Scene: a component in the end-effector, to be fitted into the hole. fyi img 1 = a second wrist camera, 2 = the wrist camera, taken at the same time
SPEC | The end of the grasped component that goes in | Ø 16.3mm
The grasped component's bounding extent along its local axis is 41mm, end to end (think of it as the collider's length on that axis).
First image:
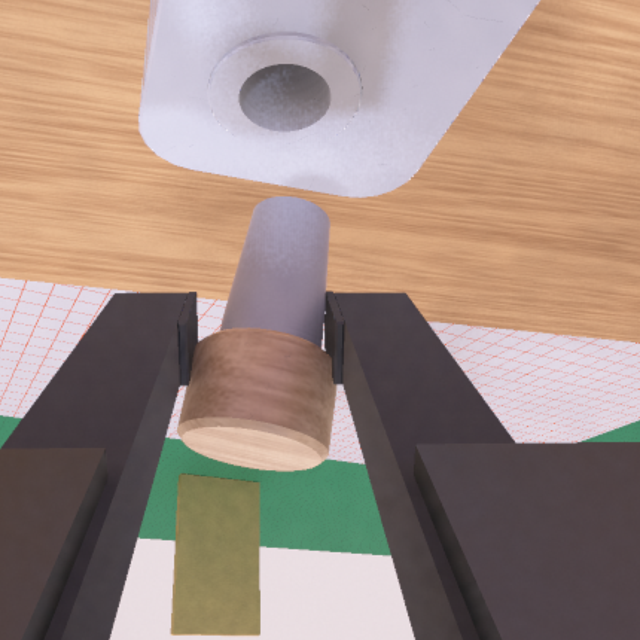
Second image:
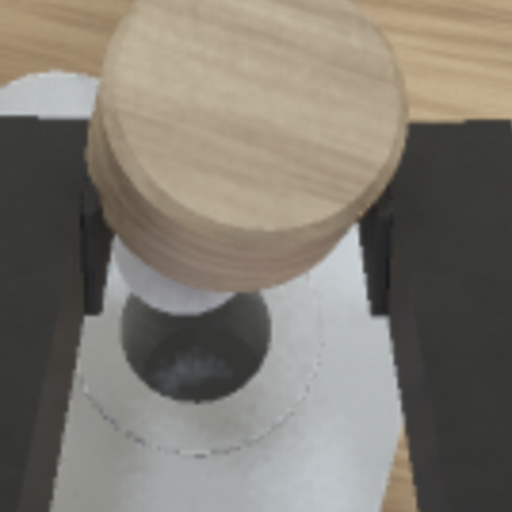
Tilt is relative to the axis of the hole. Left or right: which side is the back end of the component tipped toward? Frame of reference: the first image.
Left
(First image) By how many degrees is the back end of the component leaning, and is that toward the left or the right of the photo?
10°, toward the left.
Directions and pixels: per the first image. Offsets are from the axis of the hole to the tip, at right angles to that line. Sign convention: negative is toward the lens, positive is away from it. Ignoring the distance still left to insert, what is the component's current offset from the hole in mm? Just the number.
3.3
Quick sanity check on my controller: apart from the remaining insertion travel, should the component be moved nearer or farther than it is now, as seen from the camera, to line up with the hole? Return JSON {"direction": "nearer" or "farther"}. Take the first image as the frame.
{"direction": "nearer"}
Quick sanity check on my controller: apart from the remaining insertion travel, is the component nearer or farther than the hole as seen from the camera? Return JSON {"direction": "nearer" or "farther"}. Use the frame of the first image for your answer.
{"direction": "farther"}
